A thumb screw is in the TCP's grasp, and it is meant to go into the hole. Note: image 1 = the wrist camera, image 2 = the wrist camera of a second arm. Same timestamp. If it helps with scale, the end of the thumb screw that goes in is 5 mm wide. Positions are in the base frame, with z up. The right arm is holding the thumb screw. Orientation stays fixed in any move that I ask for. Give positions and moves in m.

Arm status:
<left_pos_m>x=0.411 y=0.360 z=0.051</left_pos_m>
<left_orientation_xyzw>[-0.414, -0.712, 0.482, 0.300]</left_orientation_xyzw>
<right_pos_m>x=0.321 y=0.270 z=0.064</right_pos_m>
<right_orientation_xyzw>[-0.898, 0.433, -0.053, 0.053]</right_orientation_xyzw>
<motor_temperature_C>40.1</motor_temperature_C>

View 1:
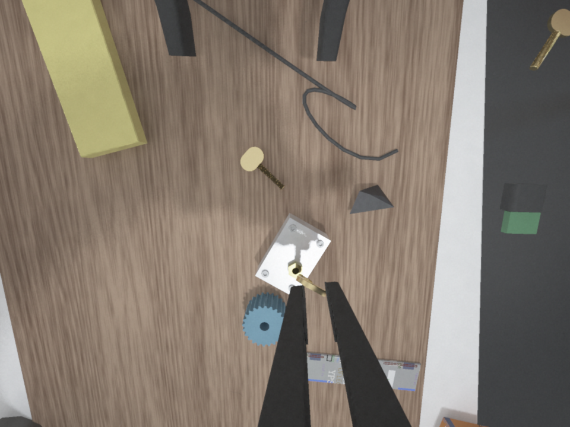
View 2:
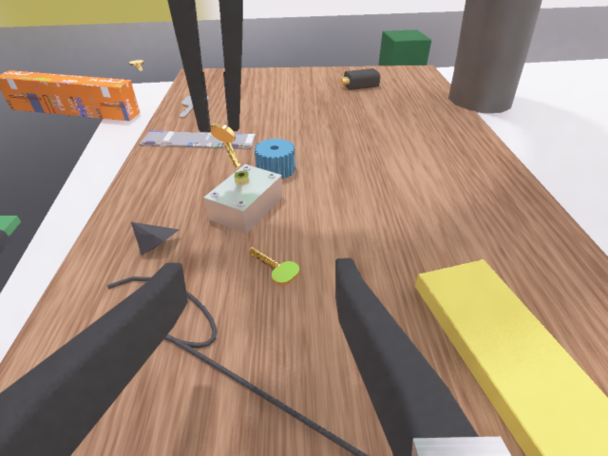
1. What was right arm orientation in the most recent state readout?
[-0.898, 0.433, -0.053, 0.053]
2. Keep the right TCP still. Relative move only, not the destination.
x=0.000 y=0.000 z=0.000
